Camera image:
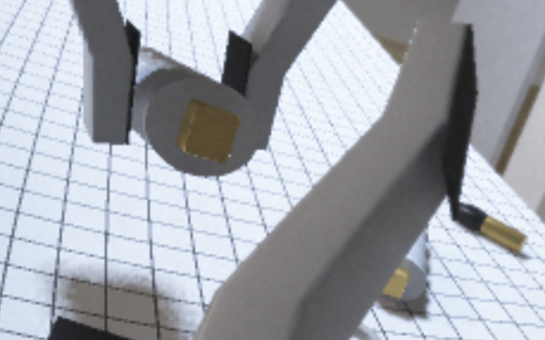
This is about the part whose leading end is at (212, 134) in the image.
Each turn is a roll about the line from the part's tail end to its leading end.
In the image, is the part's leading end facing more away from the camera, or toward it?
Toward
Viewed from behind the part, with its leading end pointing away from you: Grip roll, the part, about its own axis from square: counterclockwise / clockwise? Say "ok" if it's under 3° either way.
Counterclockwise
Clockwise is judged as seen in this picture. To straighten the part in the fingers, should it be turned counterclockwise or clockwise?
Counterclockwise
